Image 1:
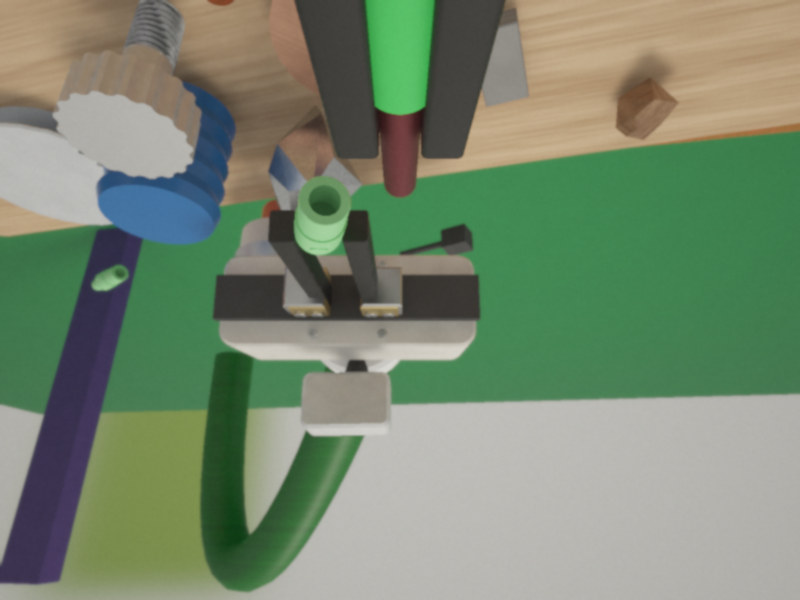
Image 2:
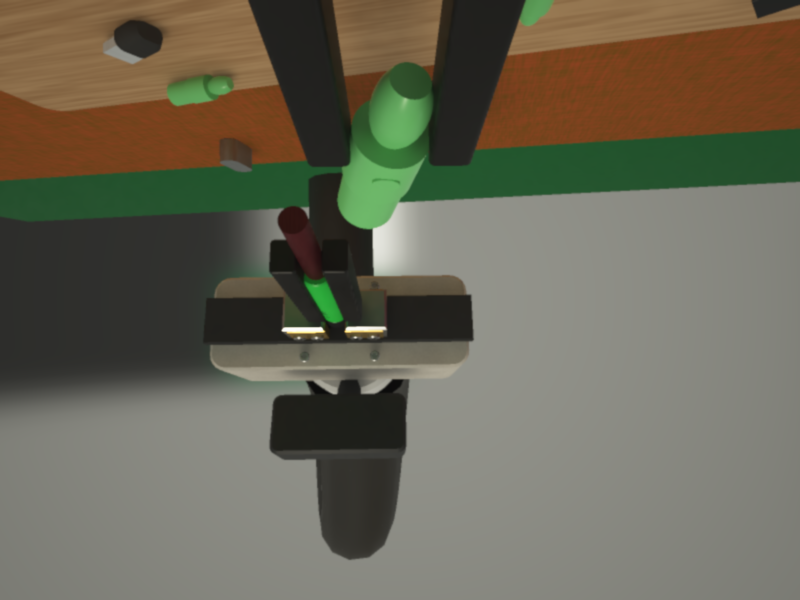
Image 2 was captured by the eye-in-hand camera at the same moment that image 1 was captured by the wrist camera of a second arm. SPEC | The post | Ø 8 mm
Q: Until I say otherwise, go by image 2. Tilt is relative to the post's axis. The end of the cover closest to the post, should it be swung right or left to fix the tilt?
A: It should be swung right.
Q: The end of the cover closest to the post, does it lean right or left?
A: It leans left.
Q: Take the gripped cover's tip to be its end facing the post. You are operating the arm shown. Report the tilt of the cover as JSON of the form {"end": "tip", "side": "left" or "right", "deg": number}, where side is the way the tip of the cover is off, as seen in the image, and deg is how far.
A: {"end": "tip", "side": "left", "deg": 12}
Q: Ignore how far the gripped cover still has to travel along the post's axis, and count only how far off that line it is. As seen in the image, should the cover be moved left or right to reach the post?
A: Left
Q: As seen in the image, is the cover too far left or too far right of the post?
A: Too far right
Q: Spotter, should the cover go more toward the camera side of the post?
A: No
